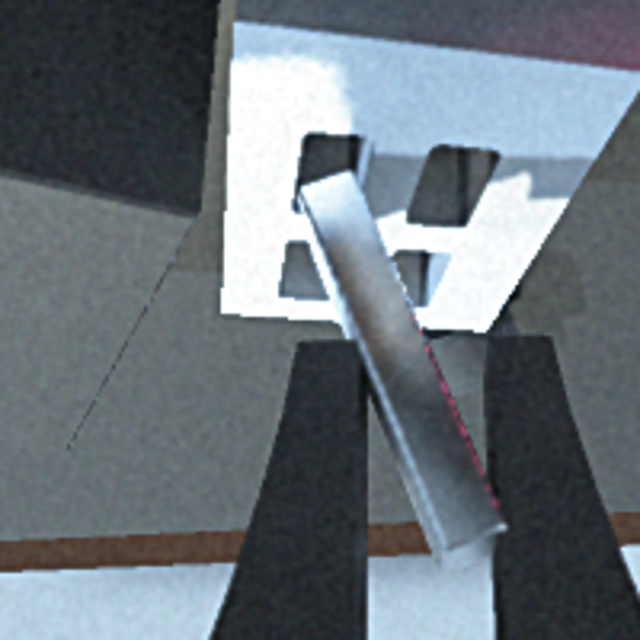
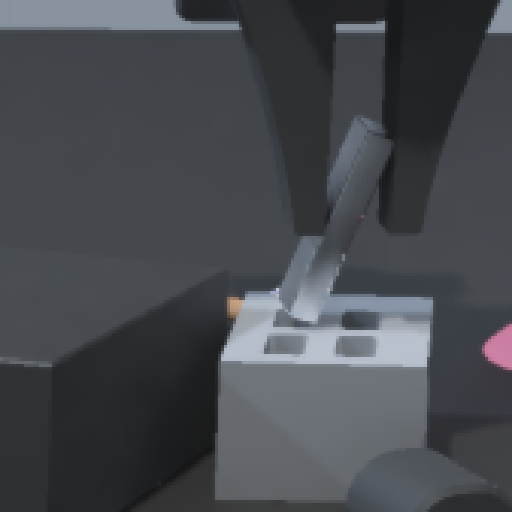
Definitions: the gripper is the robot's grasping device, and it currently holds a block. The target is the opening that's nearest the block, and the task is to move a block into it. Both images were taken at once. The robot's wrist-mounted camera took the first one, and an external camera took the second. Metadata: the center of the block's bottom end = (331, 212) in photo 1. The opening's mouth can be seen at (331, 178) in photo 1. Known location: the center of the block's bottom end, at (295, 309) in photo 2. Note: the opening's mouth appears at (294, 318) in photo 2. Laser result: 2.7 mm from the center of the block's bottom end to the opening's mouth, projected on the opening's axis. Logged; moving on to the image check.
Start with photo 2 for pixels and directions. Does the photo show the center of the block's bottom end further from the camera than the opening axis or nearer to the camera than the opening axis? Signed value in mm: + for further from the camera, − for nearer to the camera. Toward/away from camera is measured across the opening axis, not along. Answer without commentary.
-3.3

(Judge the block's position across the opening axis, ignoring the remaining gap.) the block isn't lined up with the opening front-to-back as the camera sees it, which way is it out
forward, toward the camera

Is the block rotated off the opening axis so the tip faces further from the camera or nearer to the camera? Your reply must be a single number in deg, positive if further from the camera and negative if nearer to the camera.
-1

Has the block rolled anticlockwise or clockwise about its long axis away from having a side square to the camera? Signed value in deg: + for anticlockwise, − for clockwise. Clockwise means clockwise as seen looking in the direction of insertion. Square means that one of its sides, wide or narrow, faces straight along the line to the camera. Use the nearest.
+14

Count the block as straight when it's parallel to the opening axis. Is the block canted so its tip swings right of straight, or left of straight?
Left

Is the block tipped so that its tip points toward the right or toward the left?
Its tip points toward the left.

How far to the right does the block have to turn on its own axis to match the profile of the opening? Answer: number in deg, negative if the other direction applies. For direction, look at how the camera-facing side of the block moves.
-12
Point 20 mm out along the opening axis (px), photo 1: (327, 332)
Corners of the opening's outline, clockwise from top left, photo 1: (302, 129), (378, 137), (355, 220), (289, 214)
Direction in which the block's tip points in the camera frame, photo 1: [-0.37, -0.85, 0.36]
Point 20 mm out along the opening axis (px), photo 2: (298, 228)
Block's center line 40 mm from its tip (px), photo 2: (370, 142)
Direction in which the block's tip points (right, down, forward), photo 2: [-0.41, 0.91, 0.02]
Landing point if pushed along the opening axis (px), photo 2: (295, 321)
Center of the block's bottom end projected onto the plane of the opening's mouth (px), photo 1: (331, 193)
